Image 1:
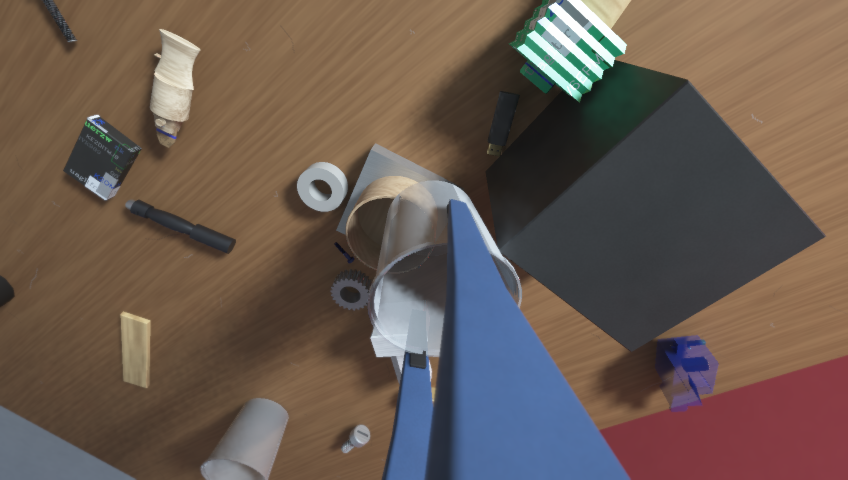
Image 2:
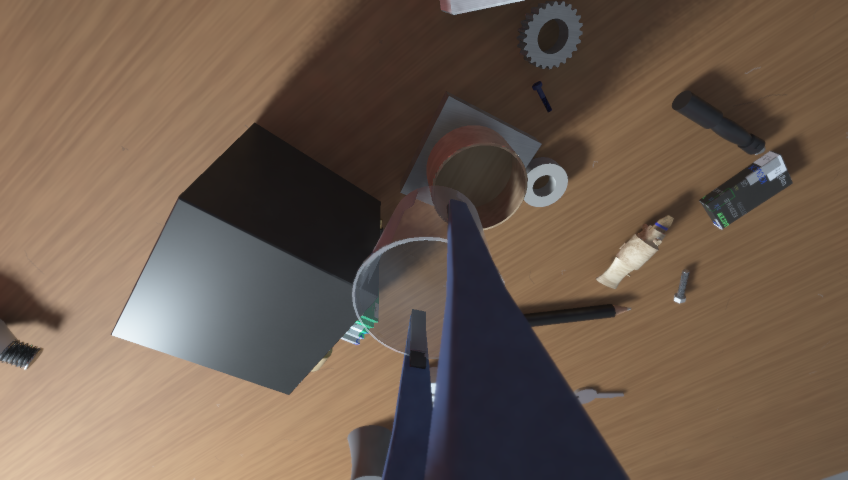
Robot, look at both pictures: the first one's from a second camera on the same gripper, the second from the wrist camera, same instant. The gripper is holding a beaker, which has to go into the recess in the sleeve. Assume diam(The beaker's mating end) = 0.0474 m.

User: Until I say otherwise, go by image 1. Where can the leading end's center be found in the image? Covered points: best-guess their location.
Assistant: (431, 221)
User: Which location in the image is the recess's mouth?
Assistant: (389, 237)
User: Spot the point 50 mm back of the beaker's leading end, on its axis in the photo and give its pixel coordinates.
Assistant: (441, 282)
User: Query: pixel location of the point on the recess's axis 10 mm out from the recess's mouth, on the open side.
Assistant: (386, 246)
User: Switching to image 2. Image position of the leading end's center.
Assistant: (435, 226)
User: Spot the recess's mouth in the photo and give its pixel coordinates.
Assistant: (479, 190)
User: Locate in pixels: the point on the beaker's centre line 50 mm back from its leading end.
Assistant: (430, 281)
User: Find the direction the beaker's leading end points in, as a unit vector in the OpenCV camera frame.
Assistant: [0.07, -0.50, 0.86]
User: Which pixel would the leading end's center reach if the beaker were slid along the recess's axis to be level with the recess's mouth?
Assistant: (433, 218)
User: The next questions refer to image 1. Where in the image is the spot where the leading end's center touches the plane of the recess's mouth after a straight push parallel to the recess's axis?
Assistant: (432, 213)
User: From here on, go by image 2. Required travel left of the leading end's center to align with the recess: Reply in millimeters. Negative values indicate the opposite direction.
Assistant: -28.6
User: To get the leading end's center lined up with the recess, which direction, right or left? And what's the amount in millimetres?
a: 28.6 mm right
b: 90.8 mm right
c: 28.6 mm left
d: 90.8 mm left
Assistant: a
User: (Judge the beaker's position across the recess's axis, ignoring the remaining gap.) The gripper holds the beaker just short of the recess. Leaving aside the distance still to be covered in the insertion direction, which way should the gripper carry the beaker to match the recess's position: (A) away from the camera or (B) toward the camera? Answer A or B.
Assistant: B
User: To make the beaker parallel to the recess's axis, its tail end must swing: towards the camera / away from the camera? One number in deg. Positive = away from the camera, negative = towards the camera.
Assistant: 6
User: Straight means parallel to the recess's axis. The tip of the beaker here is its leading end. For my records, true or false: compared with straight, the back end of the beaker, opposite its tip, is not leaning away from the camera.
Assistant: True
